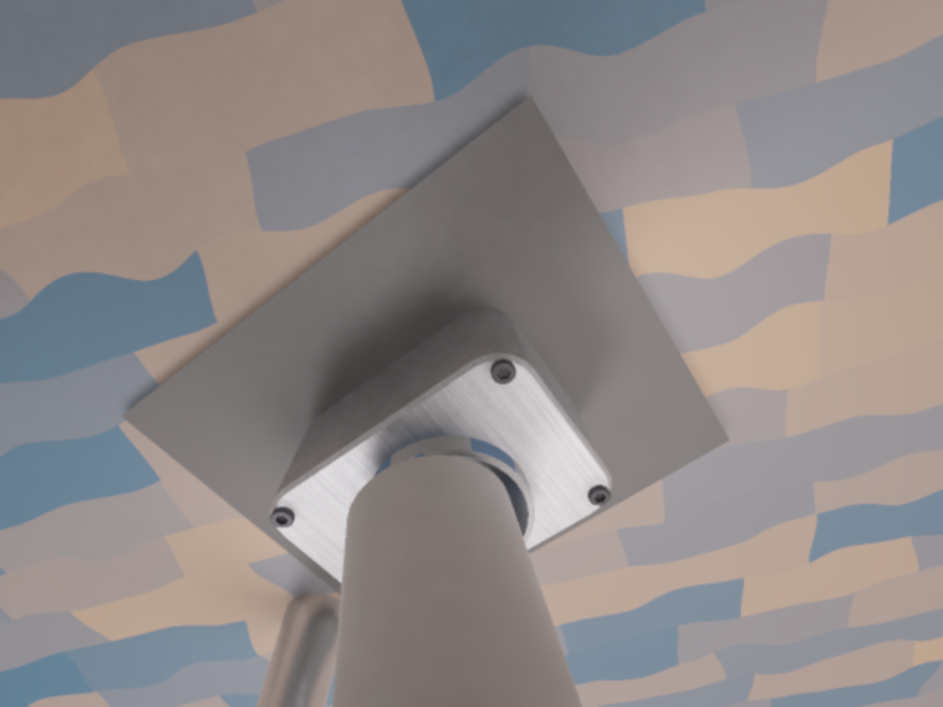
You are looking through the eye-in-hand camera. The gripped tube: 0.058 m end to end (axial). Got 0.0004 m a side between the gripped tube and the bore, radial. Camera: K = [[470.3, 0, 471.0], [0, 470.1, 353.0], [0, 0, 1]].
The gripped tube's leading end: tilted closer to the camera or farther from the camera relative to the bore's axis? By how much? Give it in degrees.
3 degrees closer

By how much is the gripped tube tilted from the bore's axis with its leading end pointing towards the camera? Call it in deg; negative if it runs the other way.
3

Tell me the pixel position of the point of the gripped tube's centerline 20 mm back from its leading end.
(441, 602)

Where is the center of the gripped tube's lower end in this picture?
(430, 521)

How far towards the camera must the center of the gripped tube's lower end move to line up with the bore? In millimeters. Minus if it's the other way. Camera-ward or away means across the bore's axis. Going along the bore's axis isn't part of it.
-4.6

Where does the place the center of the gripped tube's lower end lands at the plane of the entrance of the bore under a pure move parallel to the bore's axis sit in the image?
(431, 506)

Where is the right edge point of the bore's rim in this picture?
(528, 520)

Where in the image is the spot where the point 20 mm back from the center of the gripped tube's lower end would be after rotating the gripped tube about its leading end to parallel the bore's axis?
(428, 600)

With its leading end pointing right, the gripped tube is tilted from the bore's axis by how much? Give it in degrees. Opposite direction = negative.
-7

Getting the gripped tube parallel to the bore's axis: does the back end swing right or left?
left

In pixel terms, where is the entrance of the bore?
(450, 521)

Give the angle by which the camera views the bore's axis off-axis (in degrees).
43

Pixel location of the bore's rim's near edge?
(450, 456)
